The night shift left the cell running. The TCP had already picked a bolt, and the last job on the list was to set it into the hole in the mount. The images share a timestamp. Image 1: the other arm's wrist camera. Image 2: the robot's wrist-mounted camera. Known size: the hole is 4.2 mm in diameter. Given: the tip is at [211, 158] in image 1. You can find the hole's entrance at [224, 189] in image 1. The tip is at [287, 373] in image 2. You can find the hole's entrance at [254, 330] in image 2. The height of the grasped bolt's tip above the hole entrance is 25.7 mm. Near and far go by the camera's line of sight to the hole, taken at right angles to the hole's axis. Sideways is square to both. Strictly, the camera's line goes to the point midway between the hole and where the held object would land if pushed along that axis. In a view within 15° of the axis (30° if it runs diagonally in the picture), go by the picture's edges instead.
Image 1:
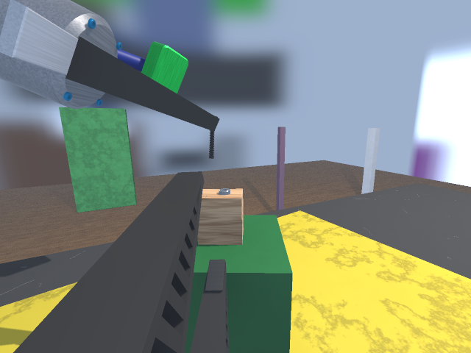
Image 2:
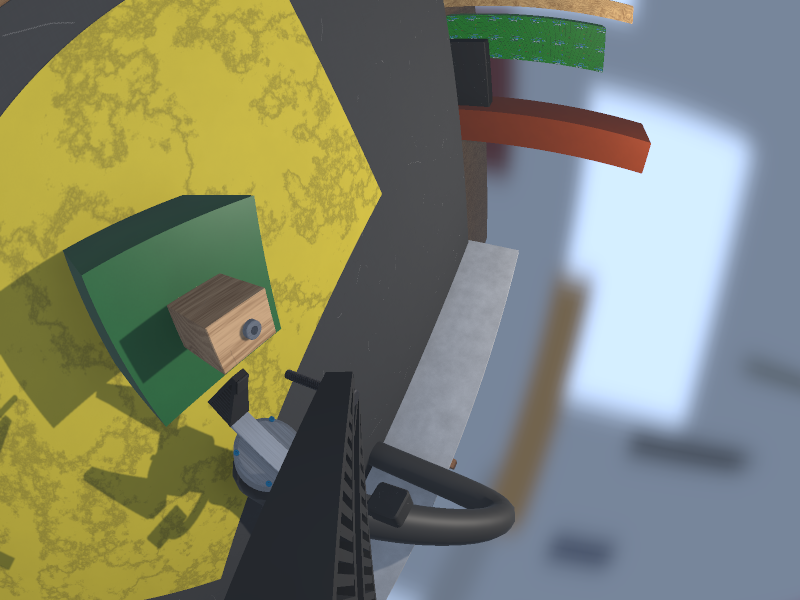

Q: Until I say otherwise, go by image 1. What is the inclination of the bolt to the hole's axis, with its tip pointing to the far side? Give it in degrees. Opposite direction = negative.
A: -1
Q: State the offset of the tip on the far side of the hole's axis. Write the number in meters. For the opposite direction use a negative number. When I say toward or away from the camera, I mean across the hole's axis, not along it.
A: -0.0050
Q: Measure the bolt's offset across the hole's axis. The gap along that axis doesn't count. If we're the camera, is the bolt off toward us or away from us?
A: toward us
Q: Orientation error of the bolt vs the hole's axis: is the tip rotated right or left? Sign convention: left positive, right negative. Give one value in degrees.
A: 4
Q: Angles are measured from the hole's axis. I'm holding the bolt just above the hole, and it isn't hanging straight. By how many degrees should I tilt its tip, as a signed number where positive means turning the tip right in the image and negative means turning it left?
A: 4°
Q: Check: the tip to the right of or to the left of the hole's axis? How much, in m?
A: left, 0.0090 m
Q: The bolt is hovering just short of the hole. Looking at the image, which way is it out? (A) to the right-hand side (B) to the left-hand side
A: B
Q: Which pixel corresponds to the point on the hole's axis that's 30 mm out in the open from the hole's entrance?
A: [223, 151]
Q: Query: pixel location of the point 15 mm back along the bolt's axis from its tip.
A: [212, 137]
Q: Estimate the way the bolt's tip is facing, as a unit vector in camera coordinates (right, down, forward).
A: [-0.06, 0.98, 0.18]
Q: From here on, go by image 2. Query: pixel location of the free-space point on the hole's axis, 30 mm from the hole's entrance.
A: [305, 352]
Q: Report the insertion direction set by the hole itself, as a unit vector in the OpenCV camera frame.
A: [-0.90, -0.24, 0.37]
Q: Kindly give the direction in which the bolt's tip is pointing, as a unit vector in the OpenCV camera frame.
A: [-0.92, -0.19, 0.34]
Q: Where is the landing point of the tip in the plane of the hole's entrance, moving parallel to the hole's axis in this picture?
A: [245, 352]
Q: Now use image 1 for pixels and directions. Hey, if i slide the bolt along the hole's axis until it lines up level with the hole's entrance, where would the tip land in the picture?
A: [212, 192]
